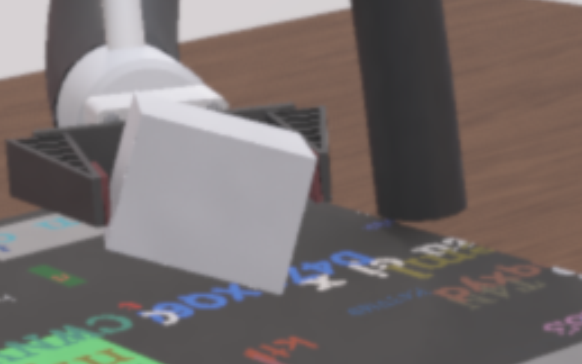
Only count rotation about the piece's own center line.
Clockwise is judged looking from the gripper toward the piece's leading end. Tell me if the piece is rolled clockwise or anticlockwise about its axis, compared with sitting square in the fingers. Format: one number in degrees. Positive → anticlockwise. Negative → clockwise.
19.5
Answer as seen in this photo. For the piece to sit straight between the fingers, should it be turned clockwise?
no
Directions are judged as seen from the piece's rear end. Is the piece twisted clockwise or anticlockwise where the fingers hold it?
anticlockwise
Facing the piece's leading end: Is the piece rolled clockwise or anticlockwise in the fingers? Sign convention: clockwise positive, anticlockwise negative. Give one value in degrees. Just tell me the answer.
19.5
